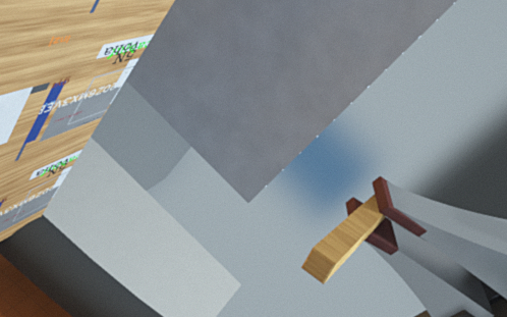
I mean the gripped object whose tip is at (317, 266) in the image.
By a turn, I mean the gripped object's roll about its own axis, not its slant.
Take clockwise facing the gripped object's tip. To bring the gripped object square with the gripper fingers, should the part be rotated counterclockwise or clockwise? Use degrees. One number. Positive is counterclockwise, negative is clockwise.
-20
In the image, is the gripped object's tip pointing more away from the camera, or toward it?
Toward
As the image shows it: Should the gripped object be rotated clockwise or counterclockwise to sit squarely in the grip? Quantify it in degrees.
20° clockwise
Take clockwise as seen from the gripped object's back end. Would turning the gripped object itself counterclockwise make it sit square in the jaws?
Yes
